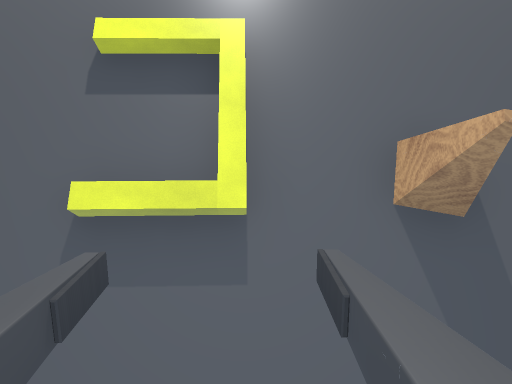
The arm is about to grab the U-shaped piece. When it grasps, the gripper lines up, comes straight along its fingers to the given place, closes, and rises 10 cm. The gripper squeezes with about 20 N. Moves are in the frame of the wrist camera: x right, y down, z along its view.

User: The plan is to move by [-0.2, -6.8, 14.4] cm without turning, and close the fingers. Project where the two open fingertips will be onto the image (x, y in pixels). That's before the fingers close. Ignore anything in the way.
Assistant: [182, 135] and [282, 135]

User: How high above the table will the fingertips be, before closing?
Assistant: 0.9 cm

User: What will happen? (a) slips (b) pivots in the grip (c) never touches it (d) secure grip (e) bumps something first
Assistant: d

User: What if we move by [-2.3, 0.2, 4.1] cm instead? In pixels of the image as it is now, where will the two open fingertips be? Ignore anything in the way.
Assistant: [92, 254] and [252, 252]

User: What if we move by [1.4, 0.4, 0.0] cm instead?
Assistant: [148, 279] and [356, 276]

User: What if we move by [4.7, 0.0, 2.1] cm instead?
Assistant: [243, 257] and [421, 254]

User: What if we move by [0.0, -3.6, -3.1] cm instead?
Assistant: [62, 157] and [334, 156]
